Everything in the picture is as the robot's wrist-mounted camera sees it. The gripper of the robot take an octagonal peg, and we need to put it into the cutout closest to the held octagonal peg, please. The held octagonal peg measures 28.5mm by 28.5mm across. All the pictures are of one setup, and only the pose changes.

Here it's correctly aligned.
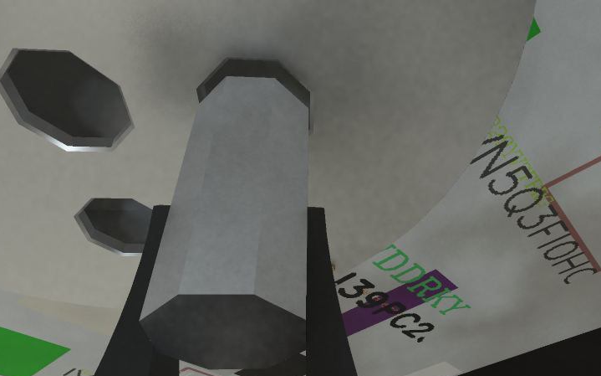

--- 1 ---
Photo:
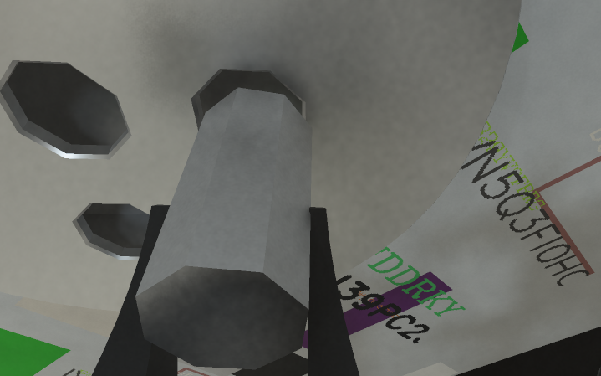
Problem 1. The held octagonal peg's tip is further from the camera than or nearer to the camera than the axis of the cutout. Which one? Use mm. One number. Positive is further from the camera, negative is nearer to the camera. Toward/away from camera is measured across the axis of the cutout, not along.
0.1
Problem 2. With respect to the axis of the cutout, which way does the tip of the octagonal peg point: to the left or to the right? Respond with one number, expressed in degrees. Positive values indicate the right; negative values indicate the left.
2

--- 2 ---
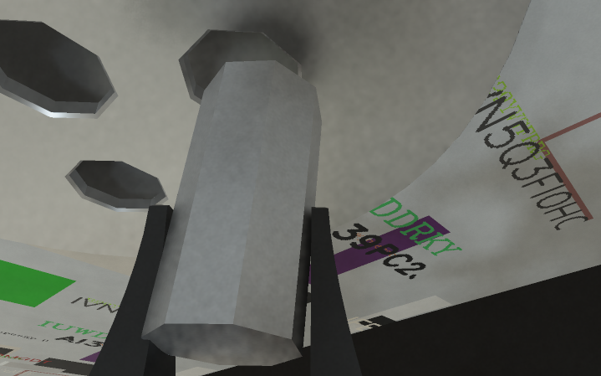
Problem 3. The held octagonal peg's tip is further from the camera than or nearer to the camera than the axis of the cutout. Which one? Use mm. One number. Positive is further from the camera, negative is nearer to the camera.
-2.0
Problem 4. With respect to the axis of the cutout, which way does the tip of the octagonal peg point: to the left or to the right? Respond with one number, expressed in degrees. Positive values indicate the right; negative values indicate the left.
4
